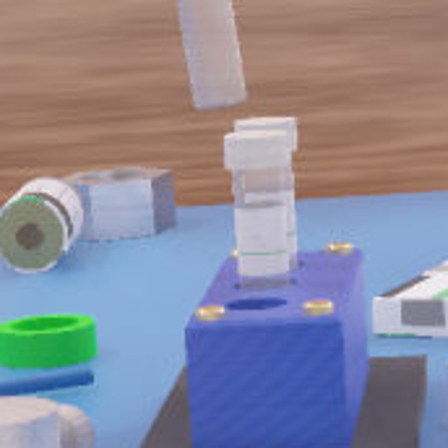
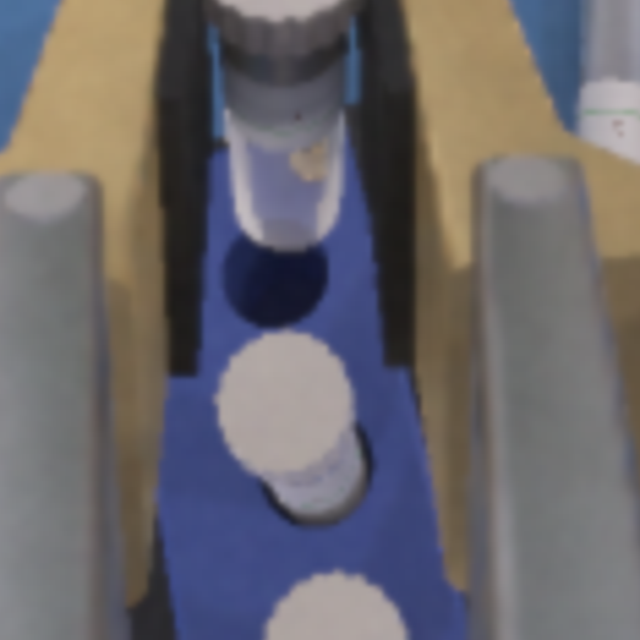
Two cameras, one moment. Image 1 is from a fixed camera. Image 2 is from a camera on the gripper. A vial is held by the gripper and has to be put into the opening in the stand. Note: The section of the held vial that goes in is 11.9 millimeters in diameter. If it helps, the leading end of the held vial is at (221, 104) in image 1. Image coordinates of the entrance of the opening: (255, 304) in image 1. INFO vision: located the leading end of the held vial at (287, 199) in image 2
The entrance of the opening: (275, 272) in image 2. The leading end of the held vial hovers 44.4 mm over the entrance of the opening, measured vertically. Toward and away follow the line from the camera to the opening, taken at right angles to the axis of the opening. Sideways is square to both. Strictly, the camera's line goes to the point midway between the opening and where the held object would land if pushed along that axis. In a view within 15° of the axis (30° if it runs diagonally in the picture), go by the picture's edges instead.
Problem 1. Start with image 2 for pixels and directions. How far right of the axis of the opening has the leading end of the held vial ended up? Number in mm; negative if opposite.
+5

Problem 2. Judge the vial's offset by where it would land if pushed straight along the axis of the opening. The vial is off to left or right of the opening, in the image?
Right
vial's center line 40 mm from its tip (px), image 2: (283, 53)
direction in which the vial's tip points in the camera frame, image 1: [0.18, 0.95, 0.25]
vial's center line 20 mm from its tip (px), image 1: (206, 14)

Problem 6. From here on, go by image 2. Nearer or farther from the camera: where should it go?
farther
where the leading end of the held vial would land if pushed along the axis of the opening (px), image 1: (233, 299)
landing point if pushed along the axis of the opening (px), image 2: (325, 309)
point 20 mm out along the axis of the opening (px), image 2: (256, 225)
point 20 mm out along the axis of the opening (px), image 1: (249, 216)
